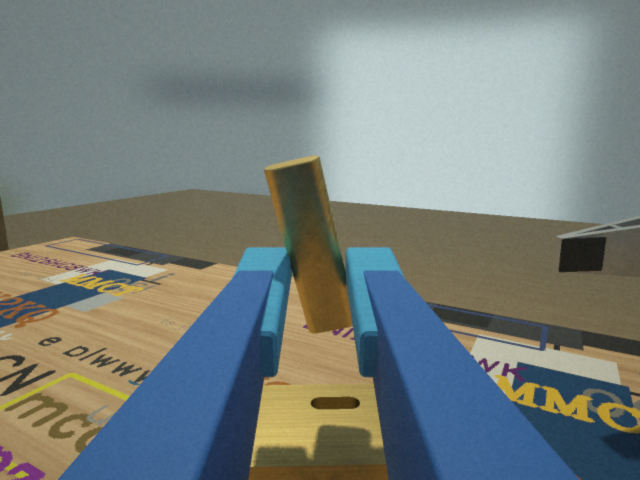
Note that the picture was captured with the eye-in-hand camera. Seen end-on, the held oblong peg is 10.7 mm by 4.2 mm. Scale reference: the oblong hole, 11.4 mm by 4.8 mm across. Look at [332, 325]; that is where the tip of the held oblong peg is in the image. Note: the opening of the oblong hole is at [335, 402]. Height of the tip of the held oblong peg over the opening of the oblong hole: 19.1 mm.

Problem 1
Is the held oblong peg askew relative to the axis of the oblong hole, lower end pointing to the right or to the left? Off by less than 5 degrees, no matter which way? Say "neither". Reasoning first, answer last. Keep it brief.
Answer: Lower end at [332, 325]
30 mm back along its center line: [300, 197]
If it were straight, that would be at [334, 187]
The difference has a component of 32.9 px to the left
At about 5.08 px/mm, that's 32.9 / 5.08 = 6.5 mm
Its tail end leans asin(6.5 / 30) = 13° that way, so its lower end points to the right
Answer: Right
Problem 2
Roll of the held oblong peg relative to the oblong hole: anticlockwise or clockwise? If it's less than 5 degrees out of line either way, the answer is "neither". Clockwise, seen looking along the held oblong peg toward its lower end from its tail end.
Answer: neither
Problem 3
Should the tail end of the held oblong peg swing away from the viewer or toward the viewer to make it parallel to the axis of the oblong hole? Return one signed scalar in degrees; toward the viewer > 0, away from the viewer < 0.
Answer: -11
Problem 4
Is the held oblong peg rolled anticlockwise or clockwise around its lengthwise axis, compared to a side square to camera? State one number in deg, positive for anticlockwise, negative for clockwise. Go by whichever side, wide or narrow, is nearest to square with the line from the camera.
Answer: -6
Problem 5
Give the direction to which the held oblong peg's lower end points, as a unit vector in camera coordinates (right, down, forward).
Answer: [0.22, 0.89, 0.39]
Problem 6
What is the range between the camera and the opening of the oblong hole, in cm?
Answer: 10.8 cm
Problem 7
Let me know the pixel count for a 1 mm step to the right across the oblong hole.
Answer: 4.4
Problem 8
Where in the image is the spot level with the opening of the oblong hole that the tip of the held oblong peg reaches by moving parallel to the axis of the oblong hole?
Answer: [331, 403]
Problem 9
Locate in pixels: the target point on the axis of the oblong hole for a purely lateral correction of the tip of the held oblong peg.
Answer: [336, 324]
